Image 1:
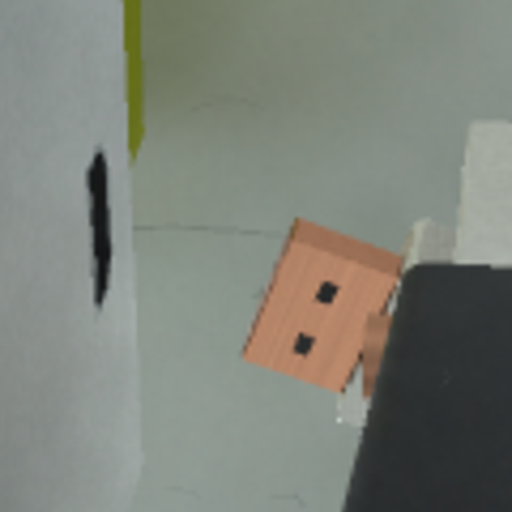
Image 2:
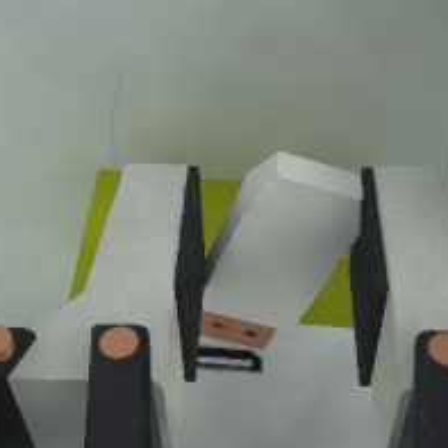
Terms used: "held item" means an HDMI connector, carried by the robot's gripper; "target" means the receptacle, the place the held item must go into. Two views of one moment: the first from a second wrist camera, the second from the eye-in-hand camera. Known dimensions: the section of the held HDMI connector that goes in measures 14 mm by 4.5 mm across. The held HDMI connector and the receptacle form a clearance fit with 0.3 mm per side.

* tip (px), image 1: (268,282)
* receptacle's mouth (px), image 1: (100,227)
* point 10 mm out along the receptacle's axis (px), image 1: (222,245)
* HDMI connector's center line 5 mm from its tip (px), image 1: (328,303)
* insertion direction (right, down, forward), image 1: [-0.99, -0.14, -0.07]
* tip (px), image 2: (227,332)
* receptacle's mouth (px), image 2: (225,359)
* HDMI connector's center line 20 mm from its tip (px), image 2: (266,266)
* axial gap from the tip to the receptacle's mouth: 14 mm
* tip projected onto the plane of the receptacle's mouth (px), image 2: (221,376)
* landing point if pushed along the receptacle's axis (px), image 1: (86,255)
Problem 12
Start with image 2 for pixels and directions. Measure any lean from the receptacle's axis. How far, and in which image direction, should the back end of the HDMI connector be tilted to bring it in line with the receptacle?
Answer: 14° to the left
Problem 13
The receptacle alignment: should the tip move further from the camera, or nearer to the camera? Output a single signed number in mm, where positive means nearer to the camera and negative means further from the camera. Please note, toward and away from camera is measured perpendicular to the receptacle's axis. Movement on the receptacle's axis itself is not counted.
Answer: -4
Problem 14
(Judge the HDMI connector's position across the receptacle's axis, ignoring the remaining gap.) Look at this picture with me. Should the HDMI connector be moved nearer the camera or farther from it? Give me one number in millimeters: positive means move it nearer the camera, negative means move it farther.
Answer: -4 mm
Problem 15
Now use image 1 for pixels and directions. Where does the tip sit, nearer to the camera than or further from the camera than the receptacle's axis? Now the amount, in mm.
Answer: 4 mm nearer
